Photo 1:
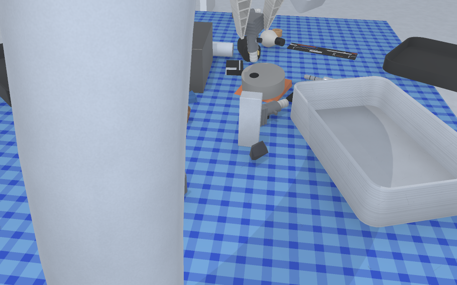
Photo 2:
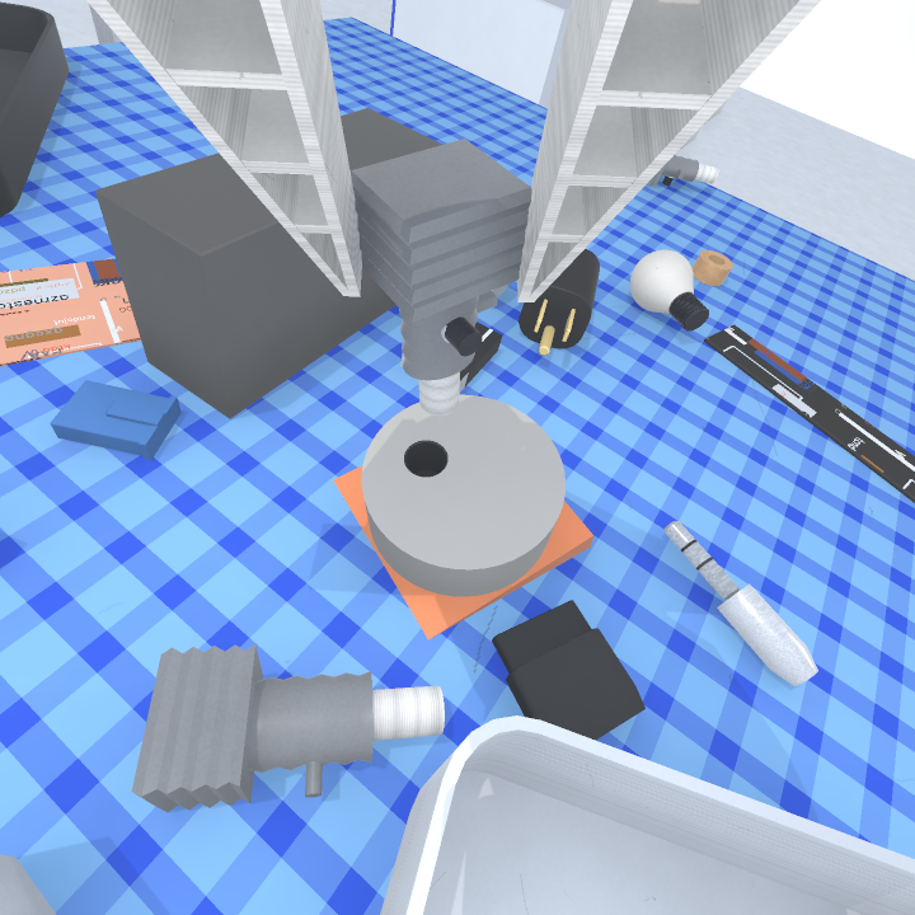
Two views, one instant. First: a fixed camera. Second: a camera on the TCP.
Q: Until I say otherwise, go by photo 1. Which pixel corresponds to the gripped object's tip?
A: (253, 60)
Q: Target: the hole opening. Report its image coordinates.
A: (254, 75)
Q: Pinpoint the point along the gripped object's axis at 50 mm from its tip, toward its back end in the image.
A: (251, 26)
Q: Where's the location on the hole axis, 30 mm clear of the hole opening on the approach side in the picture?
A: (253, 56)
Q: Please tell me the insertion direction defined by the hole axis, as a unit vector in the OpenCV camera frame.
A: [0.07, 0.73, 0.68]
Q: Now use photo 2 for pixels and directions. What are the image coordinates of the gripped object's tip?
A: (439, 401)
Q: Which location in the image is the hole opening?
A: (426, 458)
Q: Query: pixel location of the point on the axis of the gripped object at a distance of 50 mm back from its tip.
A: (440, 240)
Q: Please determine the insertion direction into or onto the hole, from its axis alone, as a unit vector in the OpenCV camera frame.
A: [-0.05, 0.56, 0.83]
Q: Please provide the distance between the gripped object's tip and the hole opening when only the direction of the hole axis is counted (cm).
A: 2.03 cm
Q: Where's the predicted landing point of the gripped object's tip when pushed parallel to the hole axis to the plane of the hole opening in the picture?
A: (438, 443)
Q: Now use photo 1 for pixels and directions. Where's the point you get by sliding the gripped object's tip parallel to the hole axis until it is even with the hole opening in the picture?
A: (254, 72)
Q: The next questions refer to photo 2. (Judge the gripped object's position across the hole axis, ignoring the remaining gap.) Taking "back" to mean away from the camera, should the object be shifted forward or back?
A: forward
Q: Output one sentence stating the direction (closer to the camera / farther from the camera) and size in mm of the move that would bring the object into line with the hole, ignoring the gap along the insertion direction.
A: Move it 5.7 mm closer to the camera.
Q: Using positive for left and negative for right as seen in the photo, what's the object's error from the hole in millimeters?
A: -3.7 mm
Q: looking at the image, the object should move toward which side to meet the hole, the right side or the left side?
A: the left side
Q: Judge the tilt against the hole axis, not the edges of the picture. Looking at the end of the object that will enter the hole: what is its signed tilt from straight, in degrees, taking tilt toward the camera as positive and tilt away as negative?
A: 2.2°
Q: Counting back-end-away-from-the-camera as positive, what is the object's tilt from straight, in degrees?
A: 2.2 degrees
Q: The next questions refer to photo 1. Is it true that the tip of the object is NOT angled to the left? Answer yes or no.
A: yes
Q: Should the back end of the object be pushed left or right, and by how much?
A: Right, 1.8°
